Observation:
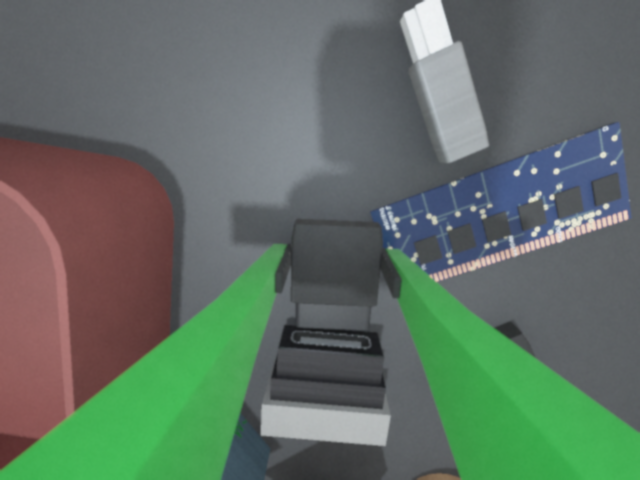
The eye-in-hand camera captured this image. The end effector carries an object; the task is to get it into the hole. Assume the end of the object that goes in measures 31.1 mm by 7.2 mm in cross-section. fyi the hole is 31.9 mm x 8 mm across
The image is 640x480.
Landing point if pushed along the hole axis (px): (331, 333)
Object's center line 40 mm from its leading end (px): (337, 233)

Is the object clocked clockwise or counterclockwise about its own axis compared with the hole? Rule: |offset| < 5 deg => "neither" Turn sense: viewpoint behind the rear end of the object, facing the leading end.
neither
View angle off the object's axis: 59 deg
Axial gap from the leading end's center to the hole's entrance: 4 mm
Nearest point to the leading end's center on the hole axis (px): (331, 330)

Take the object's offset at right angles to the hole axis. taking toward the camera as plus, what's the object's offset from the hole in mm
-5 mm

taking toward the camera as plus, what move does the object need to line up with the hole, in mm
+5 mm

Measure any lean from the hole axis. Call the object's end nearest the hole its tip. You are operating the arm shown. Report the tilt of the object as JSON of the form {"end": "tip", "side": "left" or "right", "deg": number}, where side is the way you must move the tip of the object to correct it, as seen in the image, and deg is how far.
{"end": "tip", "side": "left", "deg": 2}

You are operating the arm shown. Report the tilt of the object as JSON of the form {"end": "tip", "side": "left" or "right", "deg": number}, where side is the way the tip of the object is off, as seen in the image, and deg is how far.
{"end": "tip", "side": "right", "deg": 2}
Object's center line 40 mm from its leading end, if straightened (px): (341, 233)
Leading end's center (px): (332, 324)
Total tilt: 2 deg
